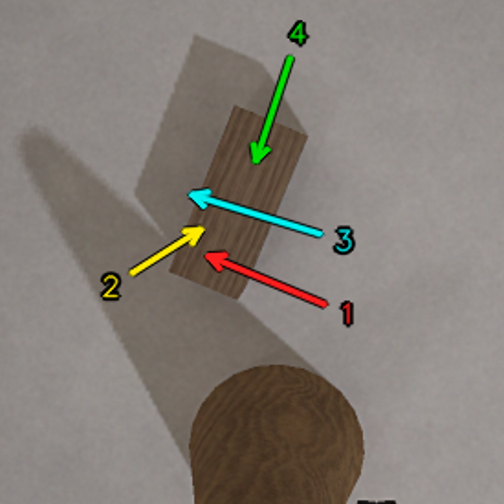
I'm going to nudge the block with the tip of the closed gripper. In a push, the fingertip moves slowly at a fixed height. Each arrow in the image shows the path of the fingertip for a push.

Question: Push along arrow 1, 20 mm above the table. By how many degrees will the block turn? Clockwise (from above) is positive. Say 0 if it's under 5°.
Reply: 29
